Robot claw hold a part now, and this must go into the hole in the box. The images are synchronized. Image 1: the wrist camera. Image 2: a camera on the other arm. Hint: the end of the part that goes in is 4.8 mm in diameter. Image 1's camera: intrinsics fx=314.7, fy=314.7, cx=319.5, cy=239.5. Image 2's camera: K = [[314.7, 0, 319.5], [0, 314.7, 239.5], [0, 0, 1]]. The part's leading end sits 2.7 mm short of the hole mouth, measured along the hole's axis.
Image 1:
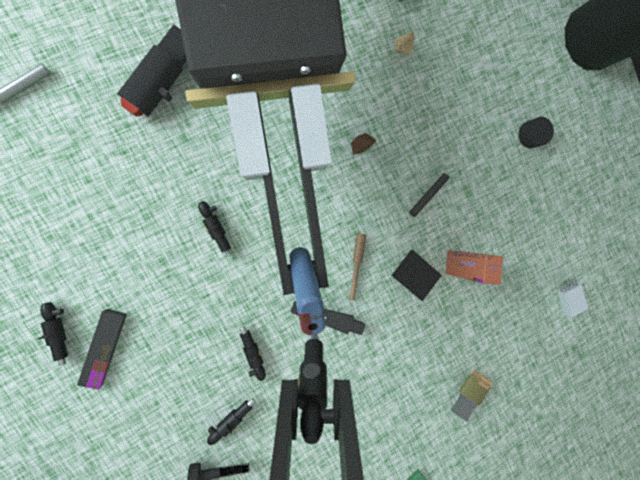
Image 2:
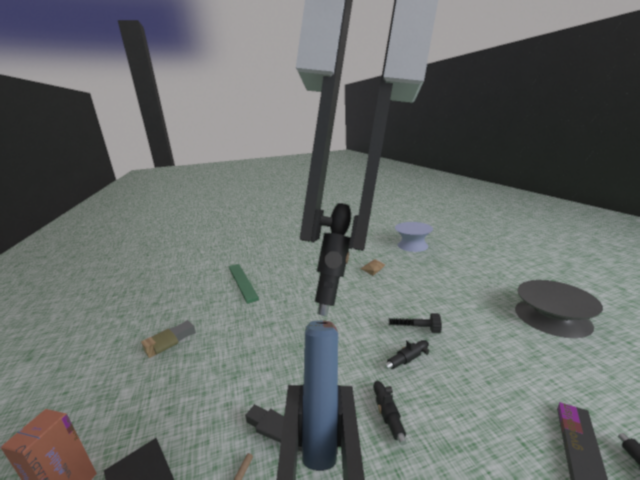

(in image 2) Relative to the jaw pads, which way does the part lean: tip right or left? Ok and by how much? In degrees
Left, 1°
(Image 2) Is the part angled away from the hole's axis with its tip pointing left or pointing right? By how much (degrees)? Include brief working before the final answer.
Tip at (322, 314)
30 mm back along its center line: (335, 247)
If it were straight, that would be at (323, 246)
The difference has a component of 11.8 px right
At about 2.25 px/mm, that's 11.8 / 2.25 = 5.2 mm
Its tail end leans asin(5.2 / 30) = 10° that way, so its tip points left
=> Left, 10°
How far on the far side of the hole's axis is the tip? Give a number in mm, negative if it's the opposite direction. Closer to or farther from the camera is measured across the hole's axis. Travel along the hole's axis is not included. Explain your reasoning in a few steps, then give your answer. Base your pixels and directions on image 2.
Image 2: tip at (322, 314), hole at (321, 322)
Image 1: tip at (314, 337), hole at (312, 326)
Let g be the gap along the axis, d the offset away from image 2's camera, and s the offset to the right in image 2
s ≈ 0.1 mm
In image 2 it looks 3.5 mm out along the axis: 0.98 g + 0.17 d = 3.5
In image 1 it looks 5.1 mm out along the axis: 0.72 g + 0.69 d - 0.05 s = 5.1
Solving: g = 2.8 mm, d = 4.5 mm
=> 4.5
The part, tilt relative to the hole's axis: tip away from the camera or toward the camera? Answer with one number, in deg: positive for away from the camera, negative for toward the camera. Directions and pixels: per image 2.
1
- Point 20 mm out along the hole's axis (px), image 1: (319, 359)
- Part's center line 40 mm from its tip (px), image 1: (312, 414)
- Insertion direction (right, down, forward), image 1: [-0.17, -0.50, 0.85]
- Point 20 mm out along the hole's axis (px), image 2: (322, 275)
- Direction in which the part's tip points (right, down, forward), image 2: [-0.19, 0.98, -0.06]
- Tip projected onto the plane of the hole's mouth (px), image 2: (322, 321)
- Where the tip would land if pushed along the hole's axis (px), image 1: (313, 333)
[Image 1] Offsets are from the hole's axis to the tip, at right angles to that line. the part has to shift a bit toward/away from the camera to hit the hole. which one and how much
toward, 4.5 mm
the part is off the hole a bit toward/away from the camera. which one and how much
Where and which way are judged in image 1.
away, 4.5 mm
